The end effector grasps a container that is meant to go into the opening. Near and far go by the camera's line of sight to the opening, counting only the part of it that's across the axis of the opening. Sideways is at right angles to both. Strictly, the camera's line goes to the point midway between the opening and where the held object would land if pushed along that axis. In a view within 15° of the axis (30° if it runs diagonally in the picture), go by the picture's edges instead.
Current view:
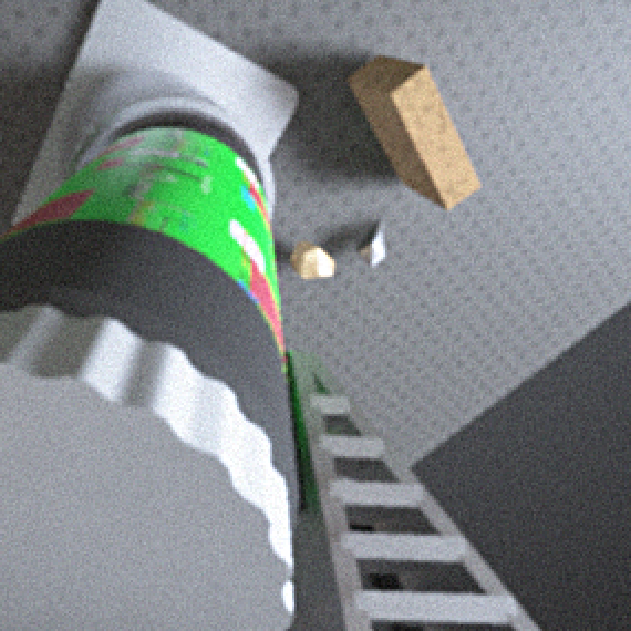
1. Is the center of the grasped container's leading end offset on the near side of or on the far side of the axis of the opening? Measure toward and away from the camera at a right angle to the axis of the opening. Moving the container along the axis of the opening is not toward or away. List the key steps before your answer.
Leading end at (174, 214), opening at (168, 211)
Gap along the axis ≈ 16.3 mm
Pushed straight in, it lands at (167, 198)
Its miss has a component of 12.1 px to the near side
Scale that way ≈ 2.58 px/mm
Offset = 12.1 / 2.58 = 4.7 mm
Answer: near side

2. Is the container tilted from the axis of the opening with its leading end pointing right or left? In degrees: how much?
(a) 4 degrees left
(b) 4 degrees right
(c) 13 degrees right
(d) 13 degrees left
c

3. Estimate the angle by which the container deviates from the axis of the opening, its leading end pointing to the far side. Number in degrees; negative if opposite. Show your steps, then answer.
Leading end at (174, 214)
50 mm back along its center line: (153, 268)
If it were straight, that would be at (205, 279)
The difference has a component of 28.0 px to the near side
At about 3.36 px/mm, that's 28.0 / 3.36 = 8.3 mm
Its back end leans asin(8.3 / 50) = 10° that way, so its leading end points to the far side
Answer: 10

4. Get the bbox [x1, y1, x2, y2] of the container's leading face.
[92, 125, 261, 291]

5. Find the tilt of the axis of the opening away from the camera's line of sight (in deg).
22 degrees

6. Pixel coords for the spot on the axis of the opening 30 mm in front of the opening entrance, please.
(182, 243)
